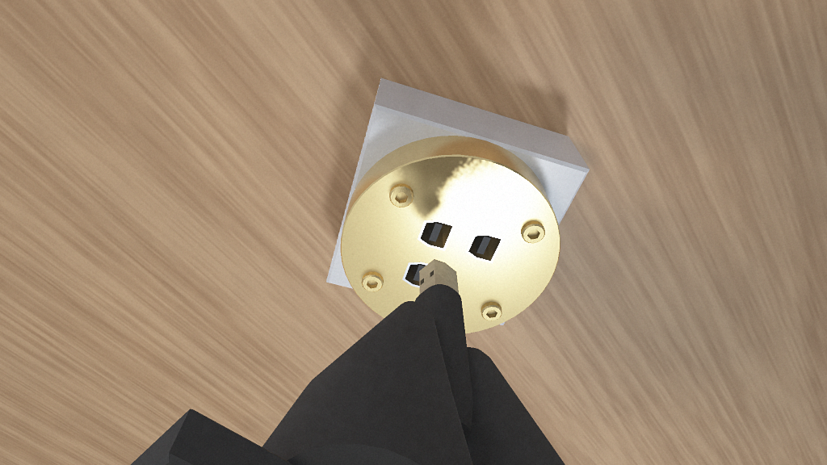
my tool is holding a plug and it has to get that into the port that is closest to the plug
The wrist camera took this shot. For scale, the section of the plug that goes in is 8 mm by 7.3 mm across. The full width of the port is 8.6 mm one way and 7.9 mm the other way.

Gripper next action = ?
Roll the plug 26.7 degrees counterclockwise, as seen from its rear end. Then slide it straight in.
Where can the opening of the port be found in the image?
(435, 234)
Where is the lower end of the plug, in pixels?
(436, 272)
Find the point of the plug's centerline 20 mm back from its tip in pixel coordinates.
(438, 323)
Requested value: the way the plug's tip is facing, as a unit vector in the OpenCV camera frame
[0.01, -0.54, 0.84]
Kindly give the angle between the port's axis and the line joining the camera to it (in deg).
33.1 degrees
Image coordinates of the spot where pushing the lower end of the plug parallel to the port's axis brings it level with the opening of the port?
(434, 234)
